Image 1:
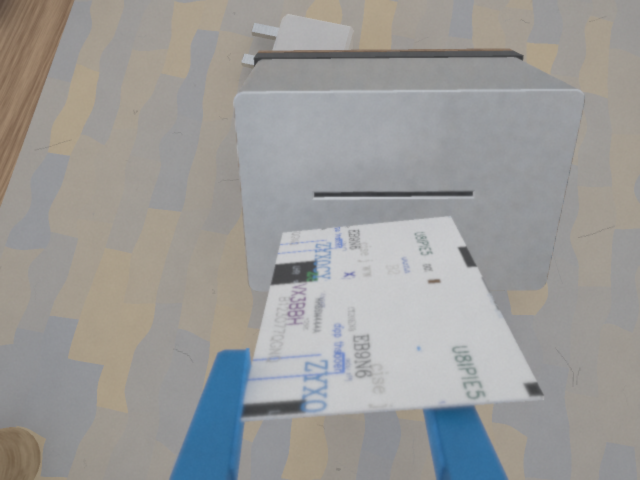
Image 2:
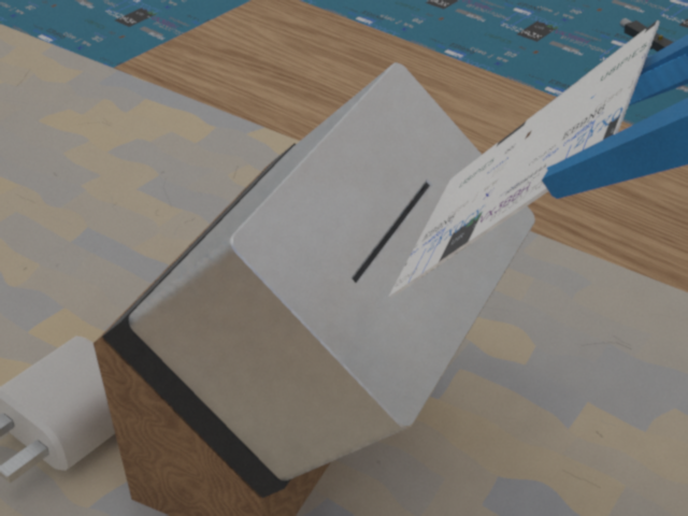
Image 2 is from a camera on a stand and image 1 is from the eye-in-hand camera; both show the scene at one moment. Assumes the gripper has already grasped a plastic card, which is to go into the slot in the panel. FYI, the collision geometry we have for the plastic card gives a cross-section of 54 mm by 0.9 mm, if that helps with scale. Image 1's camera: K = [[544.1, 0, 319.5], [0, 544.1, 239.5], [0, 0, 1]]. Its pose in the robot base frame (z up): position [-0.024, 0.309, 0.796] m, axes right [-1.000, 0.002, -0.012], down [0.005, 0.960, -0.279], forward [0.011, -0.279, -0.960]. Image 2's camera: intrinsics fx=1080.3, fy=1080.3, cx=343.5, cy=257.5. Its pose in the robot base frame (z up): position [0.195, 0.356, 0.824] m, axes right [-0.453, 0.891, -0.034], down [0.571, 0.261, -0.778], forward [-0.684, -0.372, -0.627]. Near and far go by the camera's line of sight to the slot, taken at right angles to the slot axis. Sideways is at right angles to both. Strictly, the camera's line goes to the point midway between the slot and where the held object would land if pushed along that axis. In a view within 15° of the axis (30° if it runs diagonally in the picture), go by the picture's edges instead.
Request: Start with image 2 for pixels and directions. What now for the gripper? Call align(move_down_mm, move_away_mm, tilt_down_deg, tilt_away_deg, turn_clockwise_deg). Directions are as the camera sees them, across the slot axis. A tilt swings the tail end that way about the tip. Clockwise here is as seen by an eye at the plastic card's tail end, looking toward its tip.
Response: align(-6.3, 9.2, 3, 2, 6)
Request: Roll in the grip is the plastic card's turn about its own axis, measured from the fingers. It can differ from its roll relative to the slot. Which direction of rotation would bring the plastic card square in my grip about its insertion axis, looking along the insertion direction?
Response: Clockwise
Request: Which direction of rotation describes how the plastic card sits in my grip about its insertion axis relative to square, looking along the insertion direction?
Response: Counterclockwise
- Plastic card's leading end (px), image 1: [365, 225]
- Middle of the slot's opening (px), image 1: [393, 195]
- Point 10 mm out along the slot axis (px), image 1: [396, 206]
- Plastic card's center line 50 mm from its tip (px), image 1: [375, 305]
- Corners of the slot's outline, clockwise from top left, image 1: [315, 193], [472, 192], [471, 197], [315, 197]
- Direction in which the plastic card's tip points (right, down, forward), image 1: [0.03, -0.40, 0.91]
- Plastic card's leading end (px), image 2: [422, 235]
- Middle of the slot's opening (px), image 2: [394, 228]
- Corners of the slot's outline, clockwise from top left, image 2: [427, 181], [430, 185], [357, 281], [353, 277]
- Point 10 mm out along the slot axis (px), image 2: [414, 215]
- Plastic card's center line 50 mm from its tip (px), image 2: [535, 153]
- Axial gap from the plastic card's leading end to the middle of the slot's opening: 16.2 mm
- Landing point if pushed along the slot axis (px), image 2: [388, 257]
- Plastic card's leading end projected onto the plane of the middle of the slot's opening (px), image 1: [362, 205]
